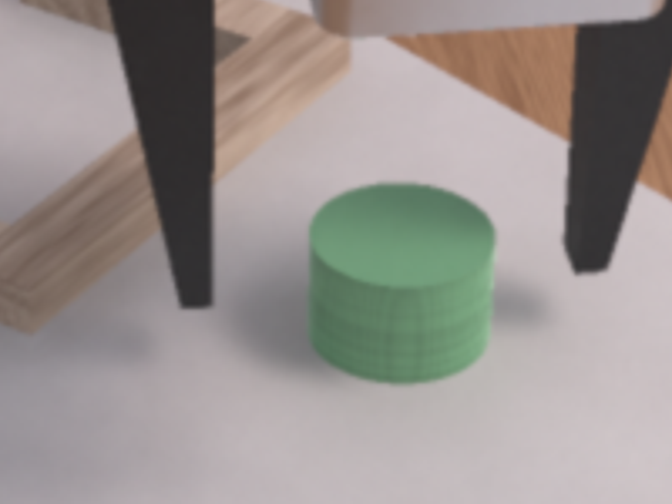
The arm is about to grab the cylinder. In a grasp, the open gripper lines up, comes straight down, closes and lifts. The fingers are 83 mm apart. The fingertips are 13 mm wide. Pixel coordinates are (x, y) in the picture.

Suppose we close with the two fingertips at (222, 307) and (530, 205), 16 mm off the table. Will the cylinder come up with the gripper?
Yes
